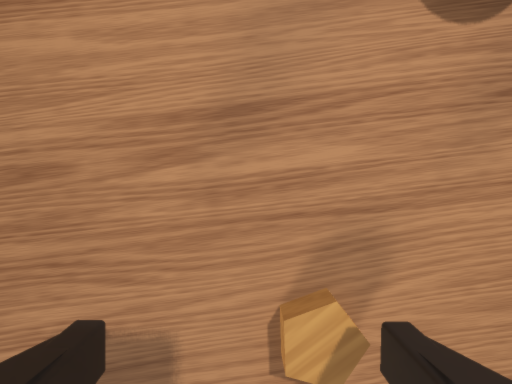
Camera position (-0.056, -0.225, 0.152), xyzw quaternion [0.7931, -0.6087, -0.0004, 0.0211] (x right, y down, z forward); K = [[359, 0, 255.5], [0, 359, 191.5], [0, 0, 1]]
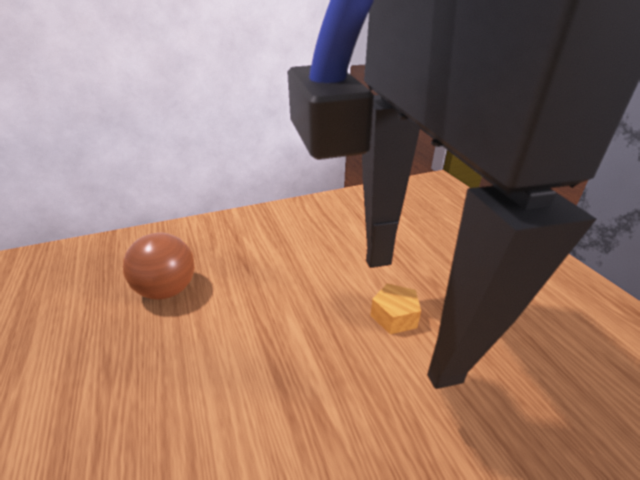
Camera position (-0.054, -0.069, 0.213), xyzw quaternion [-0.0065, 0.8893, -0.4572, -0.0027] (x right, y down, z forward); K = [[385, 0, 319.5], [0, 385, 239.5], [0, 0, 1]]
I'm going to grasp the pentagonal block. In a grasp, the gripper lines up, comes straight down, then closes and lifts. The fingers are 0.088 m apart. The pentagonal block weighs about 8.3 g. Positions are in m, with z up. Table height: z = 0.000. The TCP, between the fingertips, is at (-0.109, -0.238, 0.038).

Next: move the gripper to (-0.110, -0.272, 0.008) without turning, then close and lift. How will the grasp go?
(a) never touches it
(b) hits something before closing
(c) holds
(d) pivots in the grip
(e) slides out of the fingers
c

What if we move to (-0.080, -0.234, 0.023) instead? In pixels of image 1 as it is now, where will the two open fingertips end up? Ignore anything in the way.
(131, 248) and (375, 251)

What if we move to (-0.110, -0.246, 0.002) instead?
(158, 315) and (366, 316)

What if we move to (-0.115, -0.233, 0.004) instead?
(123, 320) and (334, 321)
